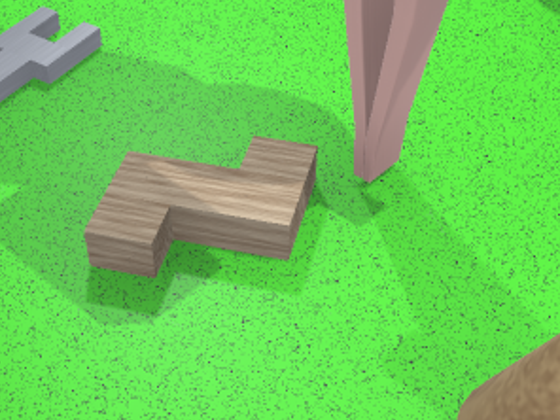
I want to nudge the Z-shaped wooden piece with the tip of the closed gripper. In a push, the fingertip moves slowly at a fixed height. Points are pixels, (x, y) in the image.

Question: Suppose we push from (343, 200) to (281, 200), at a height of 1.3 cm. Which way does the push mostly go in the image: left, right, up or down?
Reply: left

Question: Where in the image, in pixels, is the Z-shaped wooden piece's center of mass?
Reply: (206, 204)

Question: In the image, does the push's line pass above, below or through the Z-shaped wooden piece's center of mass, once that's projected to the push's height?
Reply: Through it

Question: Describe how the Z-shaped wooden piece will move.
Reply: It slides along with almost no turn.
